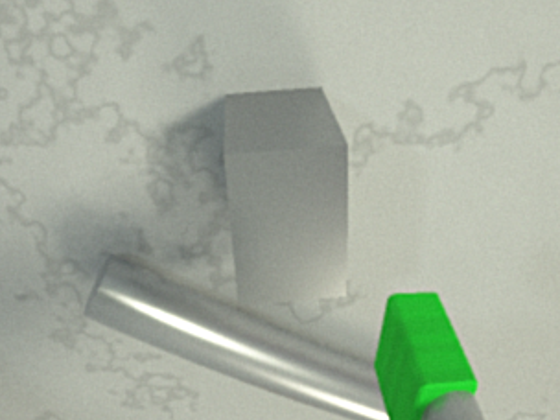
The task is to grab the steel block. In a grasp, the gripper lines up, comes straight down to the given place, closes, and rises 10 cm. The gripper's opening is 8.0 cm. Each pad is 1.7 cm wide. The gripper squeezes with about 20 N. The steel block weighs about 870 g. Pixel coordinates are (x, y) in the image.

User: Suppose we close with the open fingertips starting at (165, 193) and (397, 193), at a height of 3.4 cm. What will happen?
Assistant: It's held firmly, and lifts cleanly.
